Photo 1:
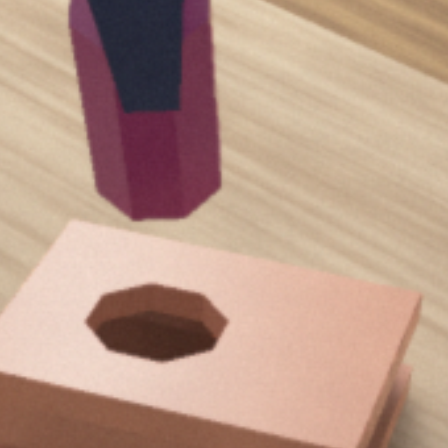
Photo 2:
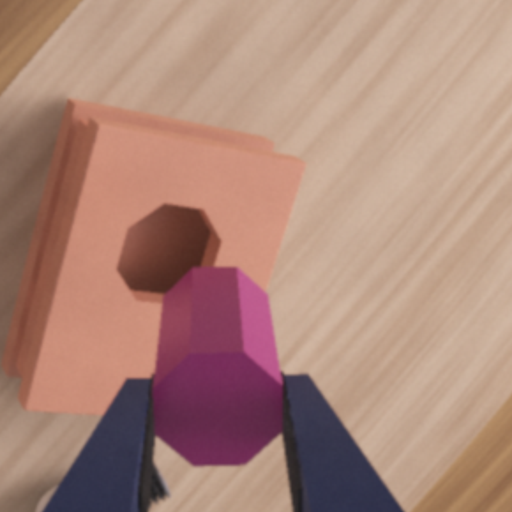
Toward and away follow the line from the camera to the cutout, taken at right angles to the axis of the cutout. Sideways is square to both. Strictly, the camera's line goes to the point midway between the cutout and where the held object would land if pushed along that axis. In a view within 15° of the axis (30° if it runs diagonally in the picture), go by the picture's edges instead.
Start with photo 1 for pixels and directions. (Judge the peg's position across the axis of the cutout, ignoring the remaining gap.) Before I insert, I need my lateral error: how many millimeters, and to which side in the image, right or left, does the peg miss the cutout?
1.0 mm, left
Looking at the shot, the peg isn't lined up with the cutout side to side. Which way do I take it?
Right
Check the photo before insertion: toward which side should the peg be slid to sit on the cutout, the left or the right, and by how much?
The right, 1.0 mm
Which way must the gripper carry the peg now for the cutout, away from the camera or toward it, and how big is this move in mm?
Away from the camera, 3.6 mm.
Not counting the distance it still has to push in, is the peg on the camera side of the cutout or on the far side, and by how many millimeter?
On the camera side, 3.6 mm.
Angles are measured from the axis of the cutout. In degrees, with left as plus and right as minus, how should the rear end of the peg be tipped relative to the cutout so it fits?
-6°
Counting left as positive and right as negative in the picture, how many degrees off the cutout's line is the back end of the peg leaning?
6°
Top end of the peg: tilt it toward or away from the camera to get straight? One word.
away
